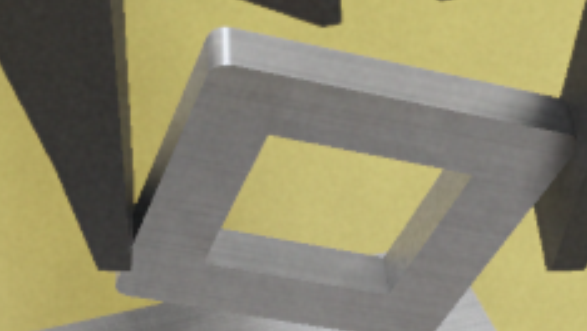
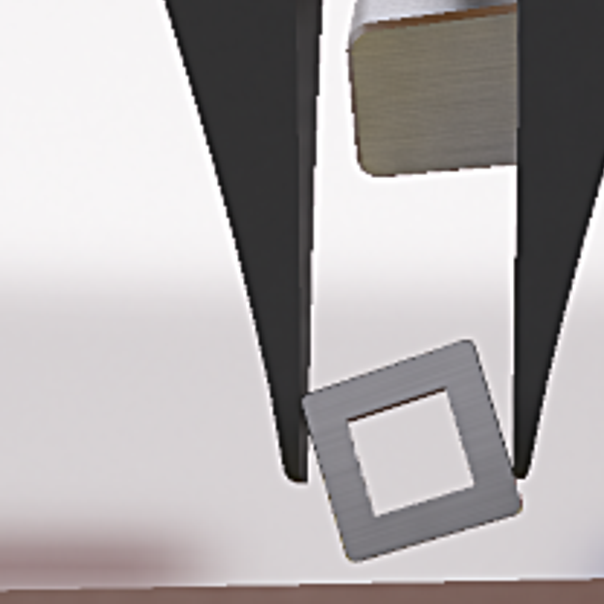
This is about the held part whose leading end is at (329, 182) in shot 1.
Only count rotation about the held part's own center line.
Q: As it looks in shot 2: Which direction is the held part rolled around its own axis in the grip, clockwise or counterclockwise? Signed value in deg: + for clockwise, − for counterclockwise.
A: -17

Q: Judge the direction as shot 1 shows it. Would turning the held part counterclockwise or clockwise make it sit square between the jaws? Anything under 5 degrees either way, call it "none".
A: counterclockwise

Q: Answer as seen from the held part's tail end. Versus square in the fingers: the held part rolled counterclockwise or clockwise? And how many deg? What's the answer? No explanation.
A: 17 degrees clockwise

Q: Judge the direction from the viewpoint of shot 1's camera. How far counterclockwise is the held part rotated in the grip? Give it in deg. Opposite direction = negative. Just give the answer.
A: -17
